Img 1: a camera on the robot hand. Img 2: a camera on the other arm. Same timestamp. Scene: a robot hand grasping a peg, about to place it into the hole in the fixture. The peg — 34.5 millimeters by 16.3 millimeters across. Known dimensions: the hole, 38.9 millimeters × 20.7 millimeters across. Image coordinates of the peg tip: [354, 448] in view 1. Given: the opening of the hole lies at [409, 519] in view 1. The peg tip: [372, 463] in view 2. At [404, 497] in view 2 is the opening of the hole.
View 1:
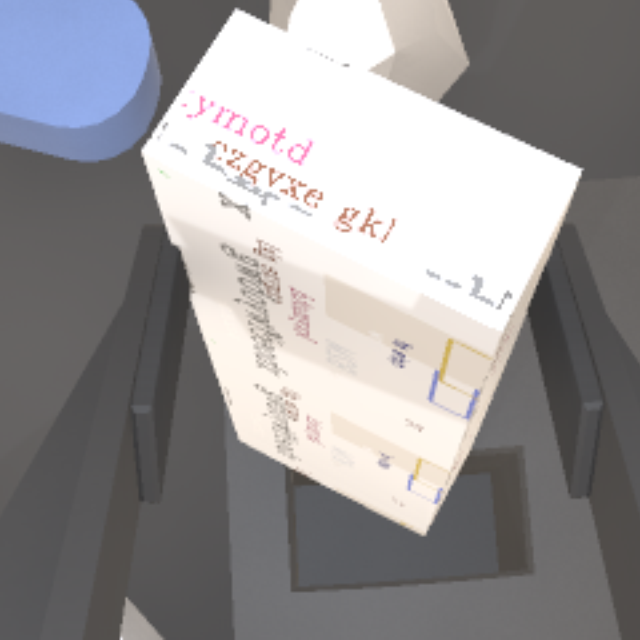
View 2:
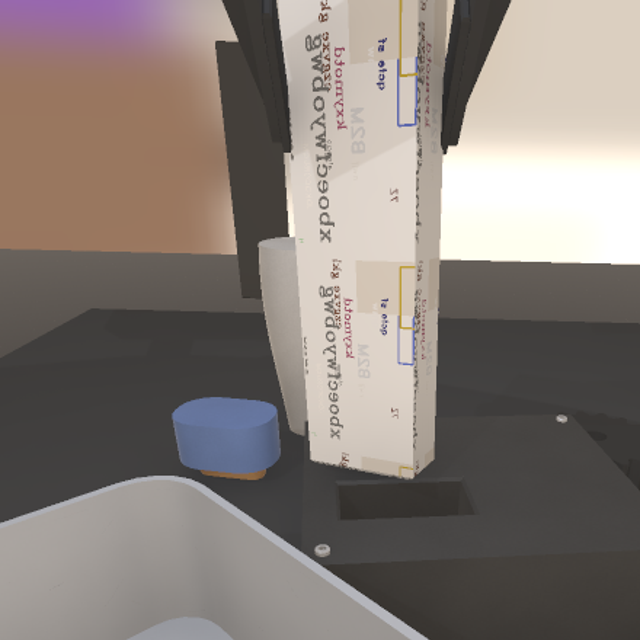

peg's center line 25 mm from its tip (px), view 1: [355, 414]
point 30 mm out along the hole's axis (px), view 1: [423, 507]
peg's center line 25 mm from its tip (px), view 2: [370, 383]
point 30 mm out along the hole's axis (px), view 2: [408, 402]
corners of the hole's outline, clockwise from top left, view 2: [338, 482], [461, 478], [476, 512], [340, 518]
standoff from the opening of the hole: 5.3 mm
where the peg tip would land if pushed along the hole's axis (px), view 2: [372, 478]
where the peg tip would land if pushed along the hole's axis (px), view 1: [353, 451]
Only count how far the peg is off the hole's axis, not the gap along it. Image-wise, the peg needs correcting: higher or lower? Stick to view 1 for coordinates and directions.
Lower
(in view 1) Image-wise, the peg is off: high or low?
High
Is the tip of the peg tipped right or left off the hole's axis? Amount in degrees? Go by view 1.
right, 1.3°
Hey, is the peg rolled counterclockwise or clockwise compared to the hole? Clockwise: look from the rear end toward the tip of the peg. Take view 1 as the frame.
clockwise
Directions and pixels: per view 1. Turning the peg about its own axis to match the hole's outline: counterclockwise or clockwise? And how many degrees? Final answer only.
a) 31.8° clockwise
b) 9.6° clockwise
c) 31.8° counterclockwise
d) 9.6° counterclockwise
c
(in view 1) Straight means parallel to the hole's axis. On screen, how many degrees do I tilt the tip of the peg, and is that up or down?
5.3°, up
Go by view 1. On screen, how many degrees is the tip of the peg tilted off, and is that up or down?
5.3°, down
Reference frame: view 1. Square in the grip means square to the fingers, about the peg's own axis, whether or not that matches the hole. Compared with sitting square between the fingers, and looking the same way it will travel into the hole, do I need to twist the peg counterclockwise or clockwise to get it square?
counterclockwise
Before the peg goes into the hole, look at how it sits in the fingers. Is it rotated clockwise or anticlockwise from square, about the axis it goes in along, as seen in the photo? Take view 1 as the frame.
It's rotated clockwise from square.
